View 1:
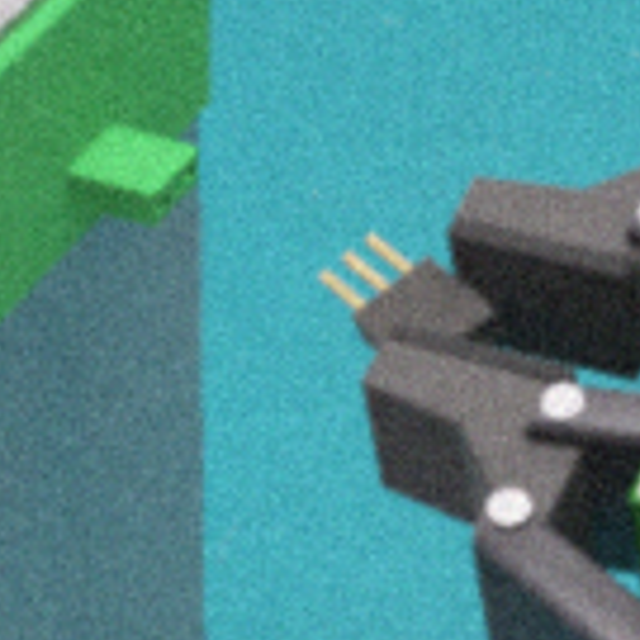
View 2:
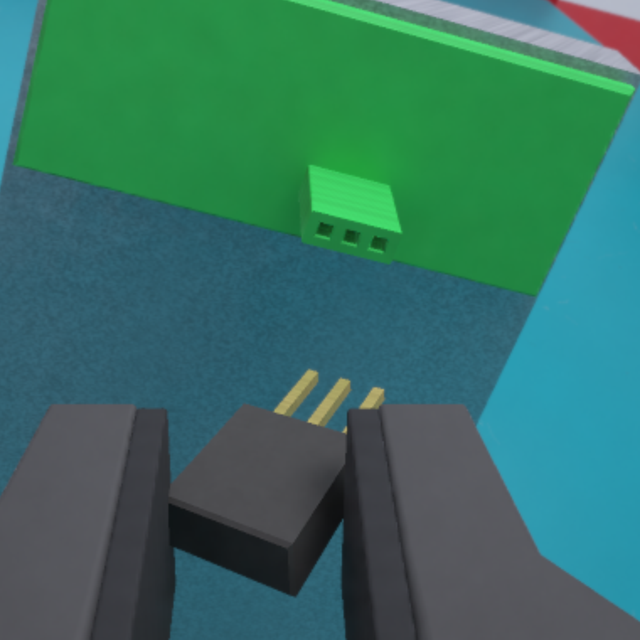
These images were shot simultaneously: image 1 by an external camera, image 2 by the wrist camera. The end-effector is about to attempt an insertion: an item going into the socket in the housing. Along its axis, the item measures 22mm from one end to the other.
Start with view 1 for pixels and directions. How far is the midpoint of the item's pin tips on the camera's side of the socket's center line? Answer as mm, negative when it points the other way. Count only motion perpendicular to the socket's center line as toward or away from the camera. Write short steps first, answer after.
View 1: tip at (347, 257), socket at (176, 187)
View 2: tip at (345, 384), socket at (351, 237)
Let g be the gap along the axis, d the offset away from view 1's camera, and s the offset downward in view 1
s ≈ 2.7 mm
In view 1 it looks 21.3 mm out along the axis: 0.92 g + 0.39 d = 21.3
In view 2 it looks 13.7 mm out along the axis: 0.56 g + 0.73 d + 0.39 s = 13.7
Solving: g = 23.4 mm, d = -0.6 mm
Answer: 0.6
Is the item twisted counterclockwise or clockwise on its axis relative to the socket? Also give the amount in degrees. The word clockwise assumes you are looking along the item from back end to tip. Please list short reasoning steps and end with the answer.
Across its tip, its midline runs from (320, 278) to (373, 237)
Matched to the socket, that would run from (318, 268) to (375, 247)
So it's rolled about 22° counterclockwise
Answer: counterclockwise, 22 degrees
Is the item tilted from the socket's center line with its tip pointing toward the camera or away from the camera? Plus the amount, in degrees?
away, 24 degrees
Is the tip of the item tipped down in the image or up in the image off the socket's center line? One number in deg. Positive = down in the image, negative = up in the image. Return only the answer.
-18
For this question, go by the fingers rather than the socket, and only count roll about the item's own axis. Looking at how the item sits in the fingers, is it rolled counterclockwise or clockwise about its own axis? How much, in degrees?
counterclockwise, 4 degrees
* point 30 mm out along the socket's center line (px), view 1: (405, 249)
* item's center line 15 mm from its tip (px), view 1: (422, 320)
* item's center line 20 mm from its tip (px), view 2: (240, 524)
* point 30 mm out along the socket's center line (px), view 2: (380, 427)
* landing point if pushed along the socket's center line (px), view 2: (330, 245)
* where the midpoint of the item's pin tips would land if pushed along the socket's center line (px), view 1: (168, 209)
